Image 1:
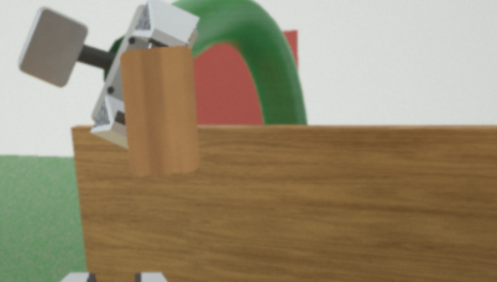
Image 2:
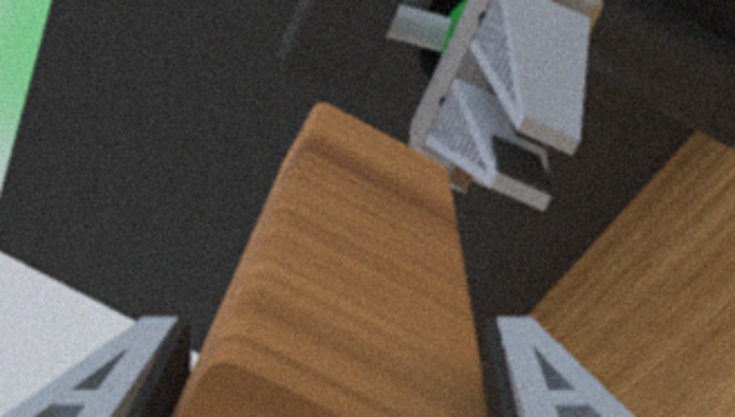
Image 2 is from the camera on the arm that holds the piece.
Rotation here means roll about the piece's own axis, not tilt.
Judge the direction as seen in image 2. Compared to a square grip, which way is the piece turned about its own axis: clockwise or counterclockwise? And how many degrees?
clockwise, 29°
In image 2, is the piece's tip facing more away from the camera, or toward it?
away
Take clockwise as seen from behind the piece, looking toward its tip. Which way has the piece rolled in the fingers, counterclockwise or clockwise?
clockwise
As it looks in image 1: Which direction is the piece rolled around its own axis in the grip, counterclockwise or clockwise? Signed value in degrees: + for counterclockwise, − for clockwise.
29
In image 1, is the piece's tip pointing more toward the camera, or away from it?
toward
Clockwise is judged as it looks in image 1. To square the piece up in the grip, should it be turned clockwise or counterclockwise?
clockwise
